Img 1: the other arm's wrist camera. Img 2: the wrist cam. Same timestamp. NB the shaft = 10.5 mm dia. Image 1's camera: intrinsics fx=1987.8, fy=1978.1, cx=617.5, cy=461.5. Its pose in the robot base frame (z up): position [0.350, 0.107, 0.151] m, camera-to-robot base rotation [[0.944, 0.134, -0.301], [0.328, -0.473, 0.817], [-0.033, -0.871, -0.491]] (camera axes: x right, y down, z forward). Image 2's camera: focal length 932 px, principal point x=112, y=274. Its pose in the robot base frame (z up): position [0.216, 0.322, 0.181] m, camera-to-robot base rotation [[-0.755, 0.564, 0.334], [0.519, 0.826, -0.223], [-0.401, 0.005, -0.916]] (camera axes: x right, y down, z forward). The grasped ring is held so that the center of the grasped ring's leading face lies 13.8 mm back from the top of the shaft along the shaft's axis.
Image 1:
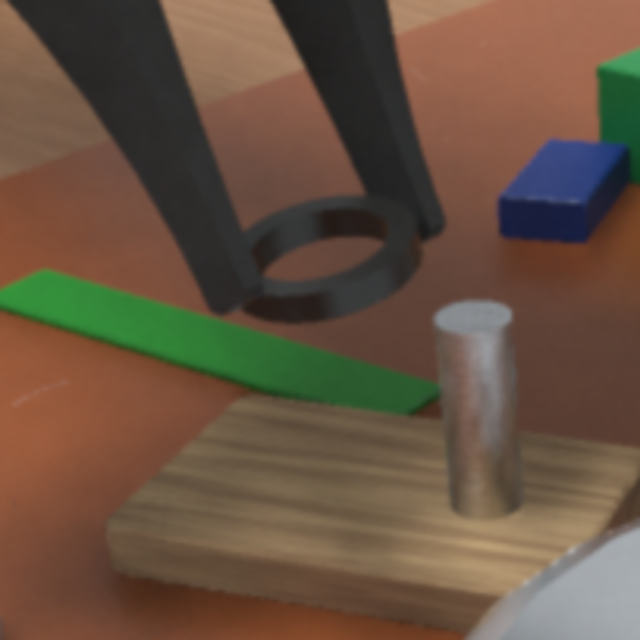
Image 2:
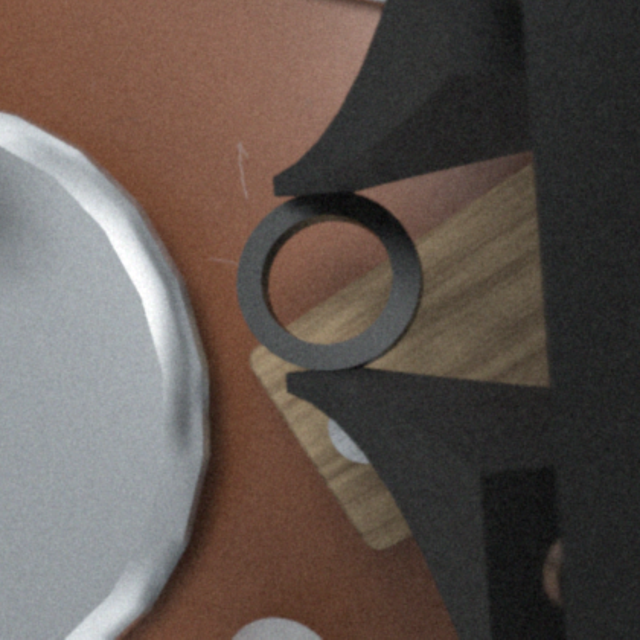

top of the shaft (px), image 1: x=473, y=317
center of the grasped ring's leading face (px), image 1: x=327, y=272
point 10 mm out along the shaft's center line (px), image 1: x=467, y=248
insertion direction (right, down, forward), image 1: [0.03, 0.87, 0.49]
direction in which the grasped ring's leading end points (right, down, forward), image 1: [0.16, 0.80, 0.58]
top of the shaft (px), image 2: x=363, y=428
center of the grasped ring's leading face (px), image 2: x=330, y=283
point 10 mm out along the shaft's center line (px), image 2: x=352, y=439
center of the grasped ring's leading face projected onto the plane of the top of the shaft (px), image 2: x=347, y=282
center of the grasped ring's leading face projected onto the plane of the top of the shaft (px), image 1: x=338, y=370
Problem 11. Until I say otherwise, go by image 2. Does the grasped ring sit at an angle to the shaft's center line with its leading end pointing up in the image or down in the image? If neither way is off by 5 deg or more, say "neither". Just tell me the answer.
down
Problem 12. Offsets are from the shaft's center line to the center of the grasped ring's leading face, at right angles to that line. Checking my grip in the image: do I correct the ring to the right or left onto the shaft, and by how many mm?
Right, 2.4 mm
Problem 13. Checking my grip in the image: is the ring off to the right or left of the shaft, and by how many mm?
Left, 2.4 mm
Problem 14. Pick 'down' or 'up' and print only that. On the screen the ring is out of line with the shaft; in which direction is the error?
up
